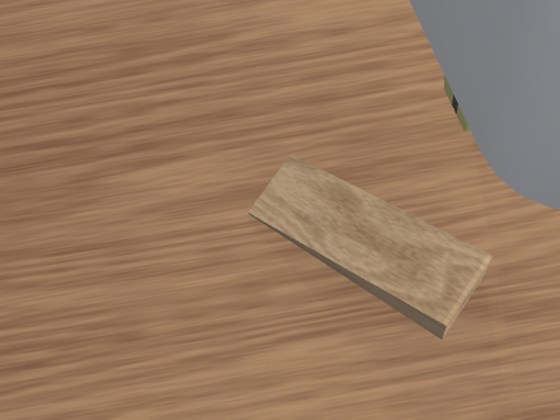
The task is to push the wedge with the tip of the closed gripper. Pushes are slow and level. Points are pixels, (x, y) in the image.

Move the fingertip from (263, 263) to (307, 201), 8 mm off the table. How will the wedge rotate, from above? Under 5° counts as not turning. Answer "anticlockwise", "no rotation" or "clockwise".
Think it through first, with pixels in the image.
In the image, it goes mostly up.
The center of mass is at (391, 255).
The push's line passes left of the center of mass.
Pushing up, left of the center of mass, turns it clockwise.
Answer: clockwise
